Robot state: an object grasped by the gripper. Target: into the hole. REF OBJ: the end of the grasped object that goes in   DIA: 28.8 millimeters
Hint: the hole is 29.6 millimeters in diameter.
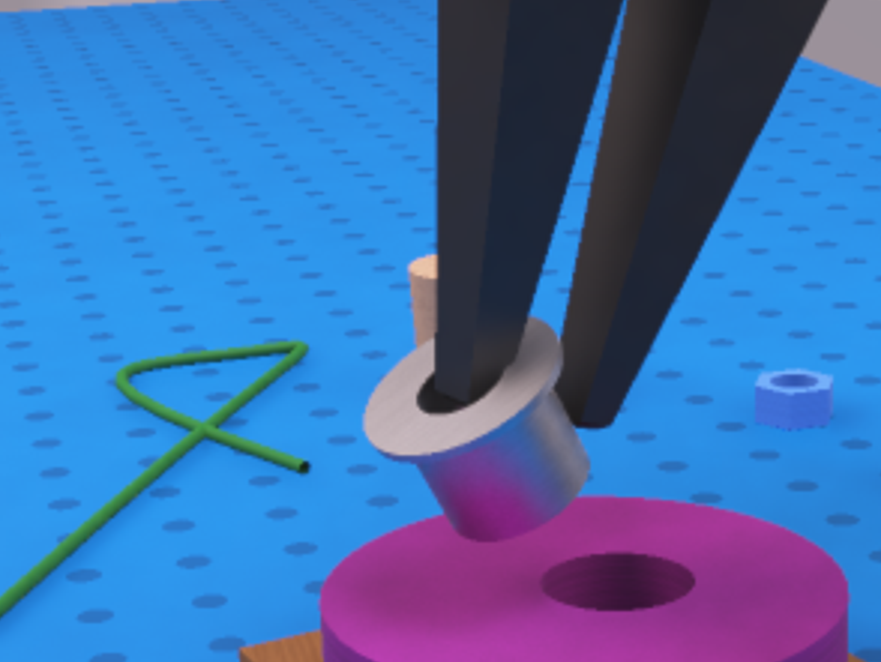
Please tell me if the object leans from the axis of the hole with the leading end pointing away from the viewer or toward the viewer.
Away
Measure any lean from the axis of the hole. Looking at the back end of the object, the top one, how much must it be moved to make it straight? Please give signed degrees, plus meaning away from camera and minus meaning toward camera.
+17°
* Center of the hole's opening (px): [617, 581]
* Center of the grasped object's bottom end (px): [518, 488]
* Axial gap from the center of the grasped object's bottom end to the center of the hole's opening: 19 mm
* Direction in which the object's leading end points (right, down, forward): [0.41, 0.71, 0.57]
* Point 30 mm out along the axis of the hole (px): [615, 431]
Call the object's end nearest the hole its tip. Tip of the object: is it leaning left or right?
Right.
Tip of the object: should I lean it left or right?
Left.
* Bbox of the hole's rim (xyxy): [540, 553, 694, 611]
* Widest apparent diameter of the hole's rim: 154 px
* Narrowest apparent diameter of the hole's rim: 58 px
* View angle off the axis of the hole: 68 degrees
